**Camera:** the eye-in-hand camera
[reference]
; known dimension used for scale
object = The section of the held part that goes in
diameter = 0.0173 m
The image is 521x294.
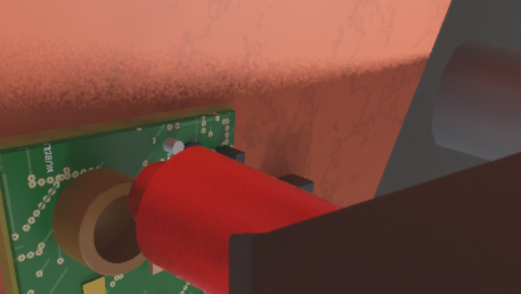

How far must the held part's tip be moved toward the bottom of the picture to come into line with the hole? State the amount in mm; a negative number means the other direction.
11.6

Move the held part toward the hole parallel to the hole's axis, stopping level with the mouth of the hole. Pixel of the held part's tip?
(137, 185)

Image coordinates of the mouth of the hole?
(125, 229)

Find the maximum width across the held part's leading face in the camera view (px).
65

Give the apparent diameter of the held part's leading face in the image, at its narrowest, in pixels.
43

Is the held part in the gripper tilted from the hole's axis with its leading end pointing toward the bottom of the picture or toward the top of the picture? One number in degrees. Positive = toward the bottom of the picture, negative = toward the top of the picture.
-1.3

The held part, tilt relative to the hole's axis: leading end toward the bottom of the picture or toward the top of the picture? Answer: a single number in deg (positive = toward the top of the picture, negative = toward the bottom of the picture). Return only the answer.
1.3

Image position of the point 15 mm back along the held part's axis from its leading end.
(199, 215)

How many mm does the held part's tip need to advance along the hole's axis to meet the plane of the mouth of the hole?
6.1 mm

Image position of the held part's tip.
(153, 192)

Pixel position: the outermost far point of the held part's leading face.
(171, 202)

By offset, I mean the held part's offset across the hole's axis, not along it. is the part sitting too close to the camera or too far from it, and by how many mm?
too close to the camera, 3.1 mm

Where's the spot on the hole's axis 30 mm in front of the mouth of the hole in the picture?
(208, 271)

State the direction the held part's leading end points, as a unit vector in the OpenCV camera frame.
[-0.85, -0.41, 0.33]

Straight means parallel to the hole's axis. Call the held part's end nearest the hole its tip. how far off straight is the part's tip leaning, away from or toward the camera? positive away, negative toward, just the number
-7.1°

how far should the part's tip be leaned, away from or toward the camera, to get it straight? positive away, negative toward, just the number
+7.1°

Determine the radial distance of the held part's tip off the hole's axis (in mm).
12.0
